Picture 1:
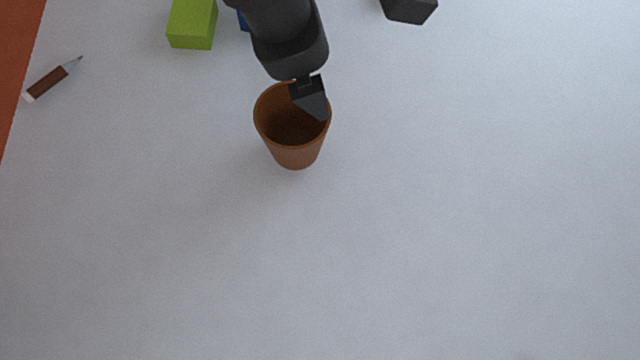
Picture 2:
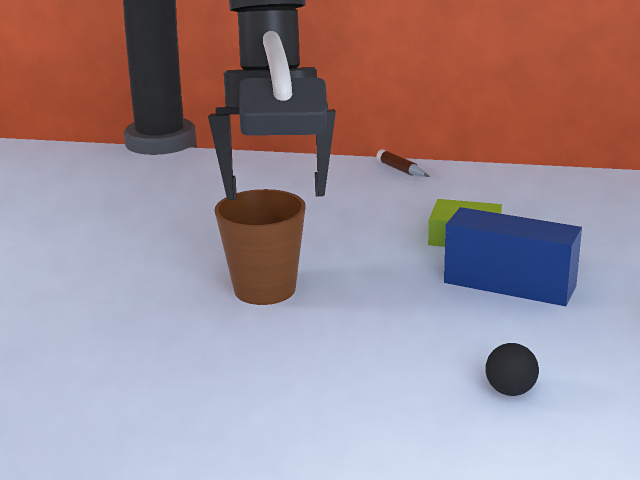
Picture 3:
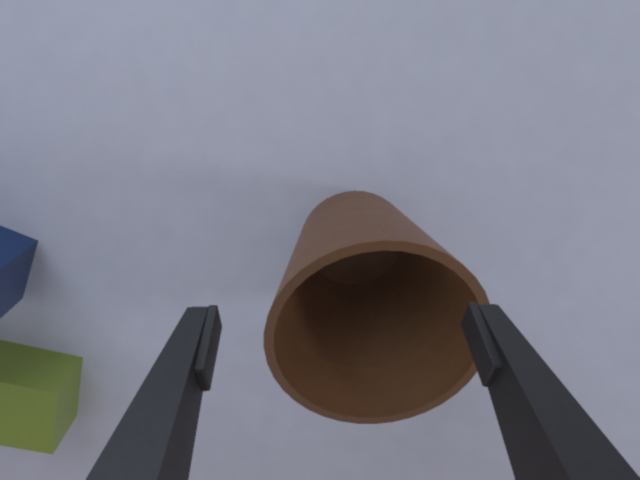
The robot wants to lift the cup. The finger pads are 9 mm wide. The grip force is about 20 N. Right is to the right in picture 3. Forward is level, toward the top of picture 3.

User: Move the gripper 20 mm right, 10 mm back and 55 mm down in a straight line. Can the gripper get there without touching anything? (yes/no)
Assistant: no
